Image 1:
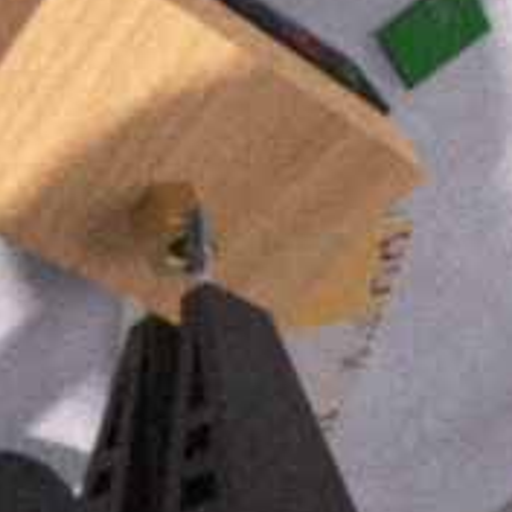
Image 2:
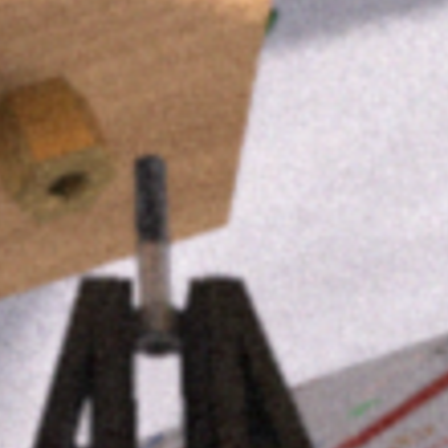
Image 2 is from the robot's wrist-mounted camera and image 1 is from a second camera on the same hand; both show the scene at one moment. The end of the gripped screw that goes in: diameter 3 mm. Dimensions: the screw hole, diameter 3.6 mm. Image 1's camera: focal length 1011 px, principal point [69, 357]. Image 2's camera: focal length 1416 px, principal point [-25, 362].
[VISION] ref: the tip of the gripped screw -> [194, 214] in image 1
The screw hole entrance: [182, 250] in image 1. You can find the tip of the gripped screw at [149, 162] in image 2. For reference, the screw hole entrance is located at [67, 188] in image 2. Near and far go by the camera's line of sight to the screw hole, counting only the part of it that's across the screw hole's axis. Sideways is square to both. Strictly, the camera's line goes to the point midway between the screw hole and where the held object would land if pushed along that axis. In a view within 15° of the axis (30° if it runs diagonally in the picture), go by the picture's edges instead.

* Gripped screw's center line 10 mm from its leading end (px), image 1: [197, 281]
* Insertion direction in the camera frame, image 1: [-0.19, -0.68, 0.71]
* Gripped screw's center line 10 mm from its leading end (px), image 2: [153, 256]
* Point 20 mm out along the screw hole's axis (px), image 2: [151, 364]
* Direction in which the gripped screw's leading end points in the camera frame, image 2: [0.03, -0.87, 0.49]
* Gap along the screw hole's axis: 3.1 mm
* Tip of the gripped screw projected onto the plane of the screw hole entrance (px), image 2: [136, 136]
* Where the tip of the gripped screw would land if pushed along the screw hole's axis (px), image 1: [187, 200]
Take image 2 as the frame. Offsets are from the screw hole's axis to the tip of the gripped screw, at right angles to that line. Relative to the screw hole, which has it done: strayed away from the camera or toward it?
toward
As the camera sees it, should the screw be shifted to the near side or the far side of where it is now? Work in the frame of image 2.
the far side
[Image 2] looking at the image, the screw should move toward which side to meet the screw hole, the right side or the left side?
the left side
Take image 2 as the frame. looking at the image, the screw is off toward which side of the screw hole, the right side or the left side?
the right side
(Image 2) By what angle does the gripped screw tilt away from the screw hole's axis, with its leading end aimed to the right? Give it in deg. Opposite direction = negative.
+20
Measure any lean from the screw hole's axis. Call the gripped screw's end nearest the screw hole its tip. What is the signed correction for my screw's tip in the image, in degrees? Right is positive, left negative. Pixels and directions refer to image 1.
-17°
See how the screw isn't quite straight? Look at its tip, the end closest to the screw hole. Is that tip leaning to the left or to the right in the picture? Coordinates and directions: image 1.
Right
